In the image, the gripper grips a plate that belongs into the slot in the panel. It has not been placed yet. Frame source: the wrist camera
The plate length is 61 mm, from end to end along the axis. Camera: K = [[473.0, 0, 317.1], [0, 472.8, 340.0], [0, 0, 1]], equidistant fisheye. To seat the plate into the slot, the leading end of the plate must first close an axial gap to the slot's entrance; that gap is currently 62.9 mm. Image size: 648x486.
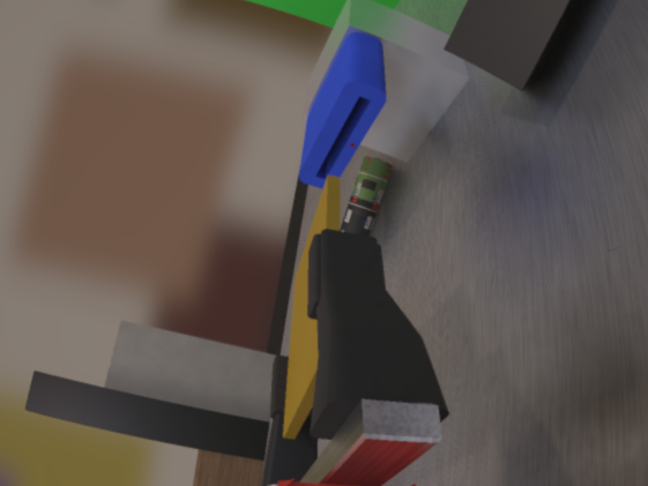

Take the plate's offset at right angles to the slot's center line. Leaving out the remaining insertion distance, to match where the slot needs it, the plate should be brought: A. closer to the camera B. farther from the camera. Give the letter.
B

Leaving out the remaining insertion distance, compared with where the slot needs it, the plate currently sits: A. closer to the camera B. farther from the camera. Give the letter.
A

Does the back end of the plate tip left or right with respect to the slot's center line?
right

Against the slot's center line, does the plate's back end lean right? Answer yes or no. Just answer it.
yes

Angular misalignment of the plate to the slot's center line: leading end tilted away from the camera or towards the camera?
away

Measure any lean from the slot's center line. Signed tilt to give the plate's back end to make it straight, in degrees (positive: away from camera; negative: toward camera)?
+6°

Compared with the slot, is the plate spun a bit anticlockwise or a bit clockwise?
anticlockwise

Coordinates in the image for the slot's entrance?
[341, 140]

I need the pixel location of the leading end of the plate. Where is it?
[314, 232]

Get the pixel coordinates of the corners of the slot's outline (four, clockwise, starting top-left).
[359, 96], [371, 100], [325, 179], [315, 176]

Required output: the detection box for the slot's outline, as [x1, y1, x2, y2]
[315, 96, 371, 179]

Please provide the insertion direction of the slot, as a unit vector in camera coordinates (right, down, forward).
[0.07, -0.89, 0.45]

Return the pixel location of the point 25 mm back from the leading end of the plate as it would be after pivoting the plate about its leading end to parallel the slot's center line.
[308, 297]

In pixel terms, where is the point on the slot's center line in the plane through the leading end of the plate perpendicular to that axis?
[333, 255]

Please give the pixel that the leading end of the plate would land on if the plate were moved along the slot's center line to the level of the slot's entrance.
[326, 118]

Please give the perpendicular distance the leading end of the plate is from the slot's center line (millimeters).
13.4
